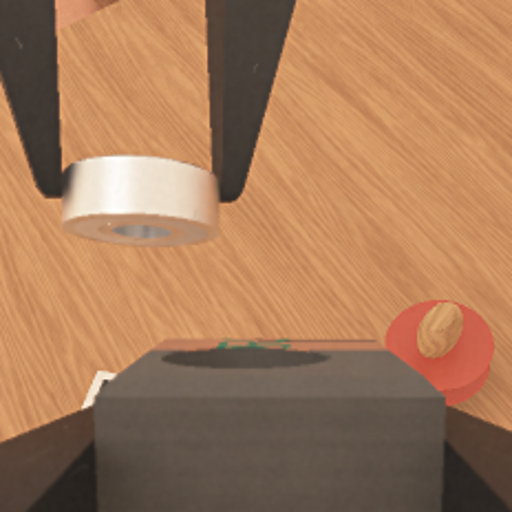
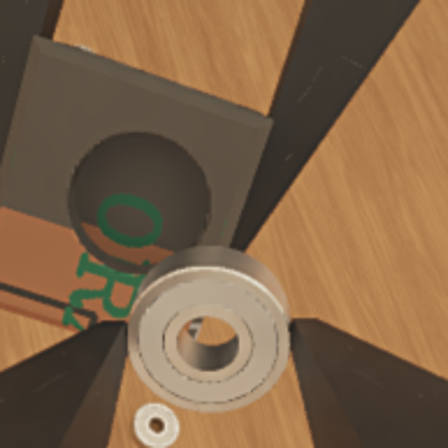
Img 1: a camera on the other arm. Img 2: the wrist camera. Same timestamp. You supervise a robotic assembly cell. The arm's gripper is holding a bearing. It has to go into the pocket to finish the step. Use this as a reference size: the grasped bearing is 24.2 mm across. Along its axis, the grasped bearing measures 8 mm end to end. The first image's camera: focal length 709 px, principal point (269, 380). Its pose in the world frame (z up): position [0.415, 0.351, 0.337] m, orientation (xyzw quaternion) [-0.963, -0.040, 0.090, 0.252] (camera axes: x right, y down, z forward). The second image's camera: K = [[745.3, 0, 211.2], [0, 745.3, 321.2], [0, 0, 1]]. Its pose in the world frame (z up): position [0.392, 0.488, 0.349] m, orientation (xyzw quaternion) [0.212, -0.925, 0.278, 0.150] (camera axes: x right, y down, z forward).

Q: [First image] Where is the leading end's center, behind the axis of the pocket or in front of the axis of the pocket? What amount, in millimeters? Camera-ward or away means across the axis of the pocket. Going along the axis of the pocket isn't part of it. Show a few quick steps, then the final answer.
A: Leading end at (141, 231), pocket at (244, 356)
Gap along the axis ≈ 18.3 mm
Pushed straight in, it lands at (145, 347)
Its miss has a component of 9.4 px away from the viewer
Scale that way ≈ 0.81 px/mm
Offset = 9.4 / 0.81 = 11.6 mm
Answer: 11.6 mm behind

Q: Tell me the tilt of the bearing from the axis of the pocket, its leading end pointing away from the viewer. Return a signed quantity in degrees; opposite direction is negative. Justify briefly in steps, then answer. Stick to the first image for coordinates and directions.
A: If it were straight, the bearing would be seen about 92° from end-on
It's seen about 102° from end-on
Its back end leans 102 - 92 = 10° away from the viewer, so its leading end points toward the viewer
Answer: -10

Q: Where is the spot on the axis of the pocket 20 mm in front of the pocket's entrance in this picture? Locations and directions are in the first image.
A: (244, 216)

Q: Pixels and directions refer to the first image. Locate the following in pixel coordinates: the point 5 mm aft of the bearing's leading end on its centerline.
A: (142, 199)

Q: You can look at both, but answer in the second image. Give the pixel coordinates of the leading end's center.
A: (211, 318)

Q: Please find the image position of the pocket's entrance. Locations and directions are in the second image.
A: (138, 205)

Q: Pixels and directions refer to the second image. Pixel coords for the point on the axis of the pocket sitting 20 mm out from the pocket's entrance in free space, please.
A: (127, 227)

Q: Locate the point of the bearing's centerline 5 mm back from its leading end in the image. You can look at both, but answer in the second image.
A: (209, 334)

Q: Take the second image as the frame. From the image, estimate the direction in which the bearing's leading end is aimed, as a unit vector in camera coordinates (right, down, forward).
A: [0.06, -0.46, 0.89]

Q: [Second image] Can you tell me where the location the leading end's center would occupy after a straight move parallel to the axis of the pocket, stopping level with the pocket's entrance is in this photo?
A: (210, 287)
